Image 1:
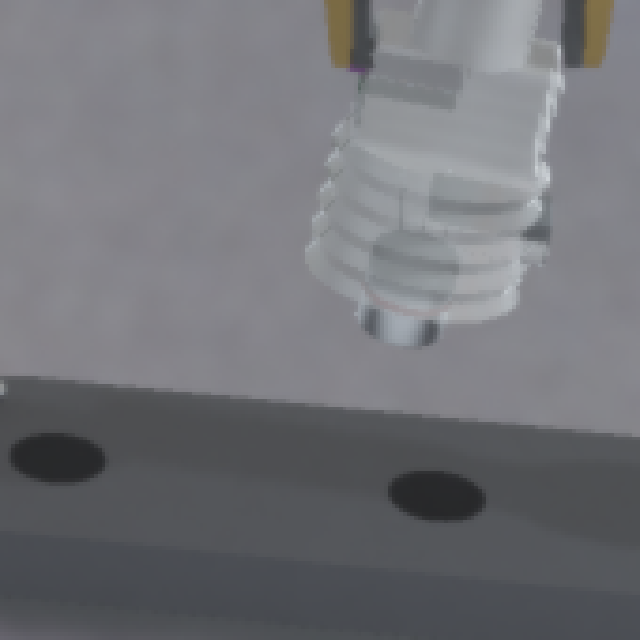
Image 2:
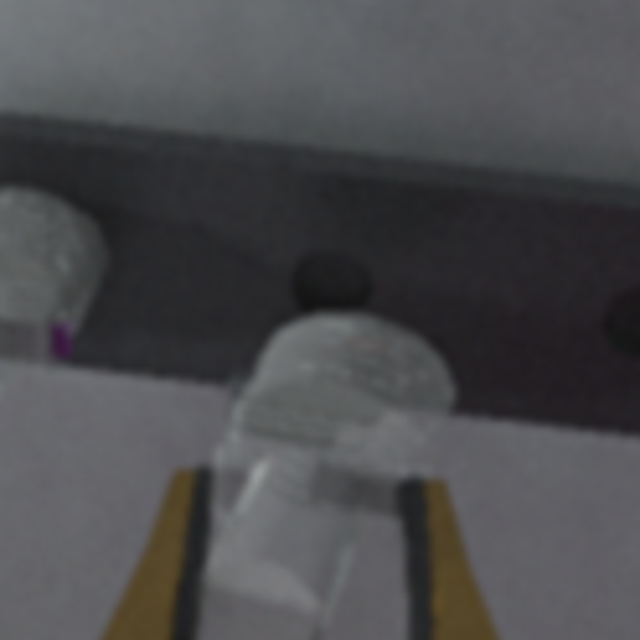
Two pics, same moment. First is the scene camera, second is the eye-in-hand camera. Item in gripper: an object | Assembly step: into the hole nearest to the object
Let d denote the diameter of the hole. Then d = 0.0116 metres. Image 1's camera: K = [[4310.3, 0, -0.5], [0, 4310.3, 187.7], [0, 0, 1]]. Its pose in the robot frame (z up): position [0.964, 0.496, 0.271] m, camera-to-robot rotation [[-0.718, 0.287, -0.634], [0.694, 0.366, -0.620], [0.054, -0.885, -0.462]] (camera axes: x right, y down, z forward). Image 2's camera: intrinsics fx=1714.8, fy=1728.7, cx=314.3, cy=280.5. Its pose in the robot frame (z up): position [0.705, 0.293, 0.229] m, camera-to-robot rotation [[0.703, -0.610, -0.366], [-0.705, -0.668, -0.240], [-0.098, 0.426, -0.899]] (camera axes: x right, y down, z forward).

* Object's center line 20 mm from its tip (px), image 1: x=436, y=175
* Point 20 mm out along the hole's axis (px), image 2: x=317, y=351
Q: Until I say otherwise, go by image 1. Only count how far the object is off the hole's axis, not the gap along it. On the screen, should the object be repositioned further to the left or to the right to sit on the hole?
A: It should be repositioned further to the right.
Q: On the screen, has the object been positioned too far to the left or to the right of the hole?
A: It has been positioned too far to the left.
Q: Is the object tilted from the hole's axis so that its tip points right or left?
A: Left
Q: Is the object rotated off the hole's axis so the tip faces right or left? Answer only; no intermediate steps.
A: Left
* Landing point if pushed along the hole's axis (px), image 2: x=377, y=283
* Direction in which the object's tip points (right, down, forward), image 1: [-0.16, 0.85, 0.49]
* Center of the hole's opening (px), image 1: x=436, y=495
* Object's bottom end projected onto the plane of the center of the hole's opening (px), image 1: x=380, y=495
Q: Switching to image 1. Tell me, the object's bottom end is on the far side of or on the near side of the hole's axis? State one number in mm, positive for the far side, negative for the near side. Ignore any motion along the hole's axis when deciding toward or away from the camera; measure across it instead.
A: -1.4
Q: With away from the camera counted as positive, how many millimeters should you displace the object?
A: 1.4 mm
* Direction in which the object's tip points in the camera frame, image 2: [0.21, -0.38, 0.90]
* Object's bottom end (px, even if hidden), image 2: x=365, y=359
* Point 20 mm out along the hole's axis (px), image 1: x=454, y=347
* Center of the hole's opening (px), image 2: x=330, y=285
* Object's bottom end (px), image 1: x=399, y=324
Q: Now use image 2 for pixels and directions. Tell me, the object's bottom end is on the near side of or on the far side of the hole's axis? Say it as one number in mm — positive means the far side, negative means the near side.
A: -1.6
